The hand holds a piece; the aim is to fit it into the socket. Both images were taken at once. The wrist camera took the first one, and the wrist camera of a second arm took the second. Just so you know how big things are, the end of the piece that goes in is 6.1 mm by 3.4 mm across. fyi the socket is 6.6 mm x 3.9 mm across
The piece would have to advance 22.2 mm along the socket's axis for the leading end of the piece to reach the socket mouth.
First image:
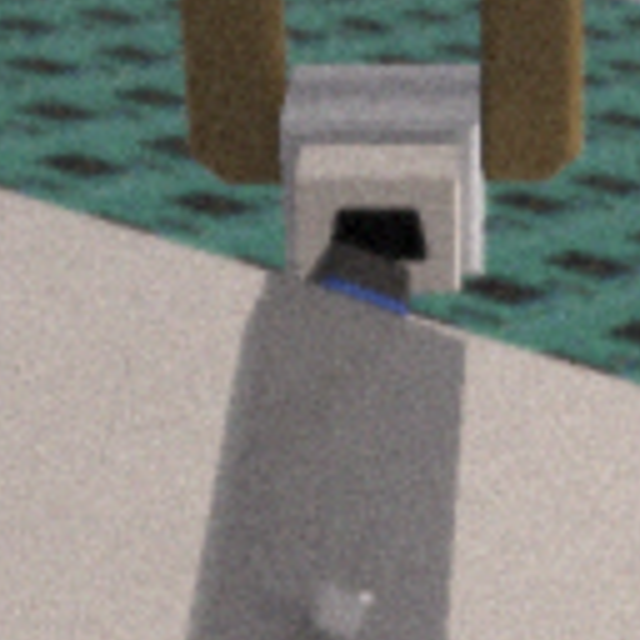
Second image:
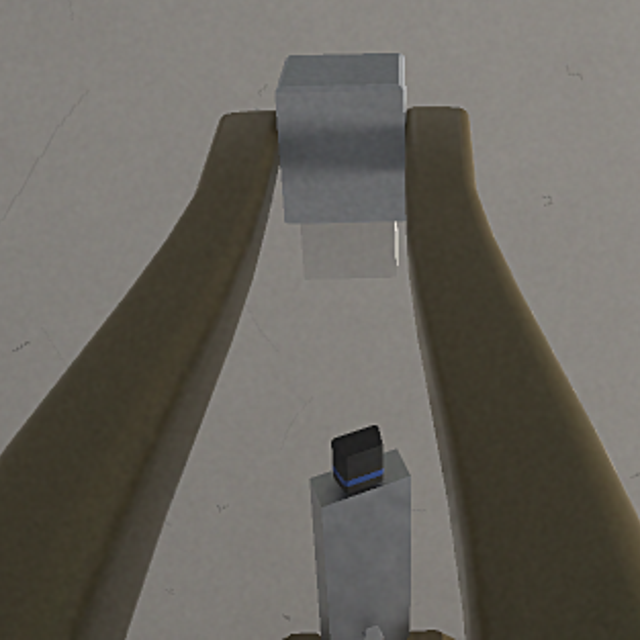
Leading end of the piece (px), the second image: (359, 441)
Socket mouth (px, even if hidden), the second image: (352, 261)

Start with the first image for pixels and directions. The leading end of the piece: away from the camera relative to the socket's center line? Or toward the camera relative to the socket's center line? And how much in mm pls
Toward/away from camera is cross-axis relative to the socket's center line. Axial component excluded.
Toward, 4 mm

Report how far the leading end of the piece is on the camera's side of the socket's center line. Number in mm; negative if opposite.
4

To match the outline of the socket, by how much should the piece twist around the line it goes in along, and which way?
Anticlockwise, 23°.

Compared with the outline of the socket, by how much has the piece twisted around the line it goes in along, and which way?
Clockwise, 23°.
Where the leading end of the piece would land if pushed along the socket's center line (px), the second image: (350, 281)
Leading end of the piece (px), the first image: (362, 277)

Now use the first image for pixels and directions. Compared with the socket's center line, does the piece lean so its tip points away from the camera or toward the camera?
Toward

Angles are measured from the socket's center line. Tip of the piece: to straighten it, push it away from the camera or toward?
Away
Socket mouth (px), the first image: (377, 235)
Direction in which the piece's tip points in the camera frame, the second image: [0.01, -0.84, -0.54]
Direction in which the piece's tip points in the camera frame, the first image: [0.03, -0.63, 0.78]
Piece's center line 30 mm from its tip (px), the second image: (364, 589)
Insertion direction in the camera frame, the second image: [-0.03, -0.93, -0.36]
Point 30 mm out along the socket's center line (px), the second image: (363, 468)
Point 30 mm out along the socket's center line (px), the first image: (359, 397)
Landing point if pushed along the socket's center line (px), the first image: (375, 168)
